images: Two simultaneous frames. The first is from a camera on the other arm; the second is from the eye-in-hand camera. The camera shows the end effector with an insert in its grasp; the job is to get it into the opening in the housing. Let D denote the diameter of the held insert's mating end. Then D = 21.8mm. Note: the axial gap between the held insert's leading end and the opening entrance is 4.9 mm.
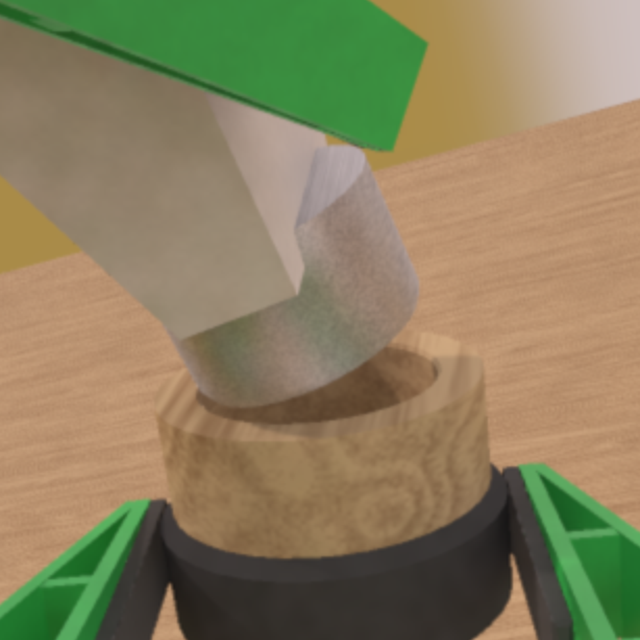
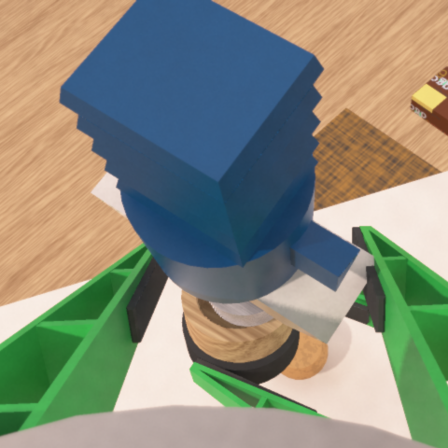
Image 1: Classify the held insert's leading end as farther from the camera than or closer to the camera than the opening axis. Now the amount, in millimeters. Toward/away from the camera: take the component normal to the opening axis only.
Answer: closer, 3.5 mm
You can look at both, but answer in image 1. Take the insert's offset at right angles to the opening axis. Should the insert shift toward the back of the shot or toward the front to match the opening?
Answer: Toward the back
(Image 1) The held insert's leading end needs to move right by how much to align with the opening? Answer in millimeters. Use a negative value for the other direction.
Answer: 0.3
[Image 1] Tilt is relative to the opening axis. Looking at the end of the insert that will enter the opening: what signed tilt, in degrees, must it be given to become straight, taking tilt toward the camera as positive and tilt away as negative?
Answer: 6°
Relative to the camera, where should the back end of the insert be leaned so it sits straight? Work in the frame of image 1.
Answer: Away from the camera
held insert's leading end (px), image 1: [310, 338]
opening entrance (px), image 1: [318, 378]
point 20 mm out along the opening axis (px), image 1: [291, 158]
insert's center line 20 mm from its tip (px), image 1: [207, 131]
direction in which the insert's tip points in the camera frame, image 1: [0.39, 0.76, 0.52]
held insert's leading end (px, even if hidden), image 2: [248, 286]
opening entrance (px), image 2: [238, 292]
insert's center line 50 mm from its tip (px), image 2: [226, 207]
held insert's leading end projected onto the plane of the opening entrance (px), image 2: [249, 297]
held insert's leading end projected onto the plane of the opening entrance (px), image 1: [317, 391]
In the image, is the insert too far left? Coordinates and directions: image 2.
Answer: No
